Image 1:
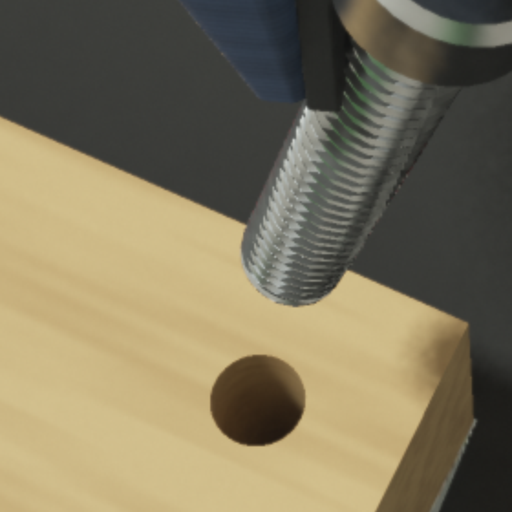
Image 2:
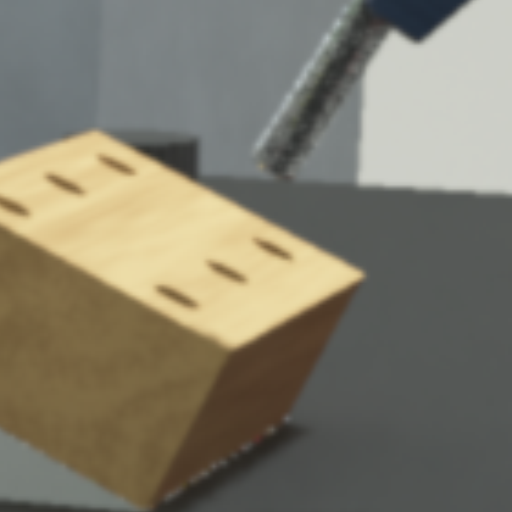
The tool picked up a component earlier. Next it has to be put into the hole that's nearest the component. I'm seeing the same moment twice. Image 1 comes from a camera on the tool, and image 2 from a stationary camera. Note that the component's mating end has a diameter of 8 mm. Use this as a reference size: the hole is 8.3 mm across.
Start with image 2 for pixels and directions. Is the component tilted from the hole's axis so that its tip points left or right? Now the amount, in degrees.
Left, 5 deg
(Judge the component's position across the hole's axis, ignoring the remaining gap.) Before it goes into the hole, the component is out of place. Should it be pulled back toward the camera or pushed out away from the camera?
Pushed out
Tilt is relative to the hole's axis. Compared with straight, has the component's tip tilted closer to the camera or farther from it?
Farther from the camera.
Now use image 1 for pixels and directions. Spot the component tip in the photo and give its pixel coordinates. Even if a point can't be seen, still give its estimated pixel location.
(291, 257)
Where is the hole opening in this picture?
(257, 400)
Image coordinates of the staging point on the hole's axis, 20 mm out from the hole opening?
(226, 323)
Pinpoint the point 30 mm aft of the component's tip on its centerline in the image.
(388, 77)
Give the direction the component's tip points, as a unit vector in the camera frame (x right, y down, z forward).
[-0.27, 0.33, 0.91]
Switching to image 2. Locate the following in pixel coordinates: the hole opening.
(177, 296)
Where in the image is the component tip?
(274, 164)
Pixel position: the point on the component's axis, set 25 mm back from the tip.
(353, 42)
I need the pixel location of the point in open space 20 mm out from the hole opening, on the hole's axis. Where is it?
(233, 188)
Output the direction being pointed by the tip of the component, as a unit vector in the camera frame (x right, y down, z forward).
[-0.34, 0.69, 0.63]
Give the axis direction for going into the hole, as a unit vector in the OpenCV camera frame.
[-0.37, 0.84, 0.39]
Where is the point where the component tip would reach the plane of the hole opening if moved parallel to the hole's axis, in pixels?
(195, 313)
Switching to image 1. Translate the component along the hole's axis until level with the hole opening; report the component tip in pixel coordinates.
(324, 372)
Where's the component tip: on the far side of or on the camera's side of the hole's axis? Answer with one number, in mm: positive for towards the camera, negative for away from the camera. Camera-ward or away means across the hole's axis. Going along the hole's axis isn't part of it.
-0.4
